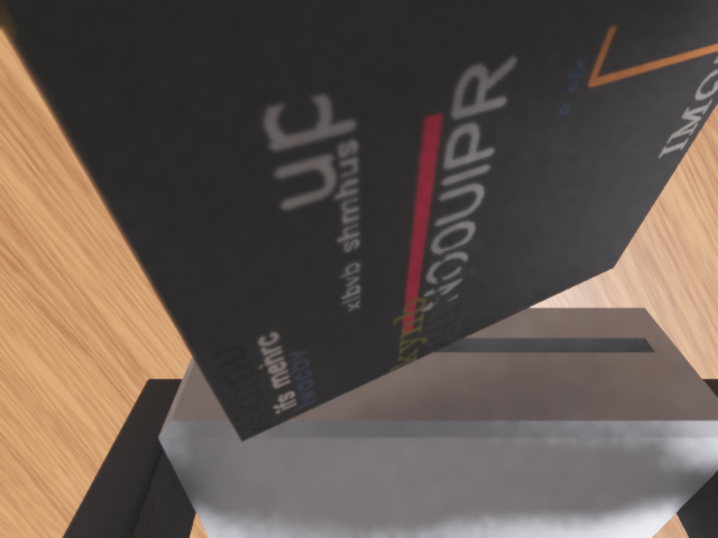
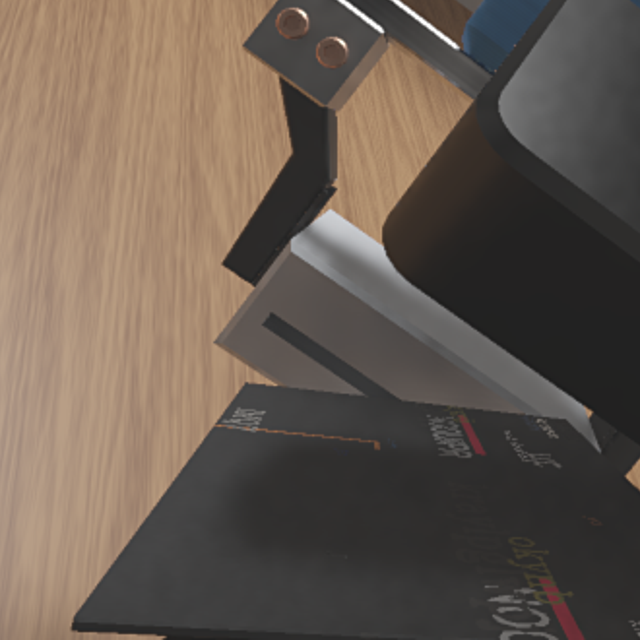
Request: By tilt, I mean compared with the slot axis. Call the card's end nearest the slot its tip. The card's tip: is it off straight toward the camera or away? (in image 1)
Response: Away, by 10.4°.
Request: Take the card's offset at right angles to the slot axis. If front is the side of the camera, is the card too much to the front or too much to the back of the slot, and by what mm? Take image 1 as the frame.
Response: Too much to the front, 3.3 mm.
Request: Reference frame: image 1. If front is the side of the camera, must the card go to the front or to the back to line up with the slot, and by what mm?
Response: To the back, 3.3 mm.
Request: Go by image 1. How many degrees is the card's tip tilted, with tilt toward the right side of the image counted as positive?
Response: -2.3°
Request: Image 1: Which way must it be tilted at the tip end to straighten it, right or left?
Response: right
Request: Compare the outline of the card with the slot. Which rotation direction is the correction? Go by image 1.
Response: Clockwise
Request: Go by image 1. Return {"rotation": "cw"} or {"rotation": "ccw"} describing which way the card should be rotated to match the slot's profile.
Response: {"rotation": "cw"}
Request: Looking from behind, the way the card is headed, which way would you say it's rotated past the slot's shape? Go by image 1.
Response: Counterclockwise.
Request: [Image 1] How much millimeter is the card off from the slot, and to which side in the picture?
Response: 0.8 mm to the right
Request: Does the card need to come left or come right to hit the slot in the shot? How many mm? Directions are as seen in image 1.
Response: Left, 0.8 mm
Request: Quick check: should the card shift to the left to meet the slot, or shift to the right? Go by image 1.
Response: It should shift to the left.
